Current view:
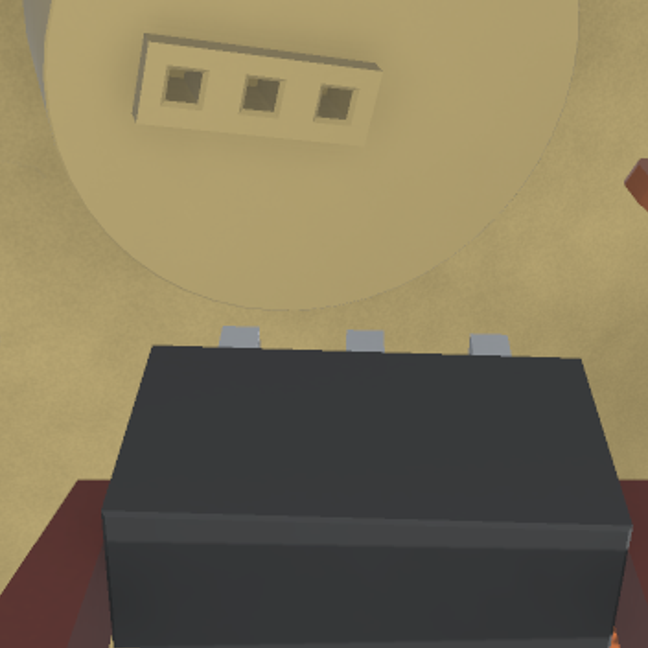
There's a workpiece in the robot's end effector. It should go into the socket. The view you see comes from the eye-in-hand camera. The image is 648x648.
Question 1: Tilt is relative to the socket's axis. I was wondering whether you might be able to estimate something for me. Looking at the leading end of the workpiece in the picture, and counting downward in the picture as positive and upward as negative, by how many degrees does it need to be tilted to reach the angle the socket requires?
-4°
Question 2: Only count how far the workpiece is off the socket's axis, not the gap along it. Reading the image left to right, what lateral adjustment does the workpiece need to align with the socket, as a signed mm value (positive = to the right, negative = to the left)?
+8.1 mm
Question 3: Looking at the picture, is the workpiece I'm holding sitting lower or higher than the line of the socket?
higher
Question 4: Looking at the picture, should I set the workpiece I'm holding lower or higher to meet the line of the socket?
lower
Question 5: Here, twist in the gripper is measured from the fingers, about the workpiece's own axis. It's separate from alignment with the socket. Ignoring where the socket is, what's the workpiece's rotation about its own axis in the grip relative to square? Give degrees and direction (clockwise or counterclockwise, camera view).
2° clockwise
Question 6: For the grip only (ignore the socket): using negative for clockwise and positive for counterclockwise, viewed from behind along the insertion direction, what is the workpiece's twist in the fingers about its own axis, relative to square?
-2°
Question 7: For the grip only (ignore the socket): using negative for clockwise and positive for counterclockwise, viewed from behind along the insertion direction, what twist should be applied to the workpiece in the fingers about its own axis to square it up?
2°
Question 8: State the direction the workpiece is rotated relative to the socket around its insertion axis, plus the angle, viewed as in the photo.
counterclockwise, 11°
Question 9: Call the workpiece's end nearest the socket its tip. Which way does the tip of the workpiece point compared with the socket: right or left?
Right
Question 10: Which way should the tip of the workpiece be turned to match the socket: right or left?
Left
